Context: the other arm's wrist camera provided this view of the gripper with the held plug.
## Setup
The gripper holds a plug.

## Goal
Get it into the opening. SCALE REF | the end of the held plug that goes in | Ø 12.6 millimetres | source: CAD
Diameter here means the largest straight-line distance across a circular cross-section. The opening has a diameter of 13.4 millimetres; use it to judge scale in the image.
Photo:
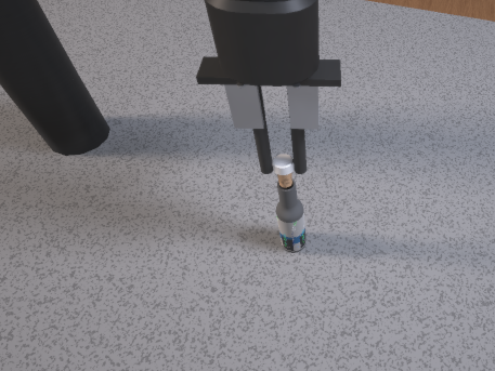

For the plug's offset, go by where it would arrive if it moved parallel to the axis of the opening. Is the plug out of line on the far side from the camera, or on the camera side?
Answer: On the camera side, 3.9 mm.

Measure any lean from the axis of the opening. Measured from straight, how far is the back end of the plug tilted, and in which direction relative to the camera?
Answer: 7°, away from the camera

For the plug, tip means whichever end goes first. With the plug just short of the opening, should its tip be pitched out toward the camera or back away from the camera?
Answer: Back away from the camera
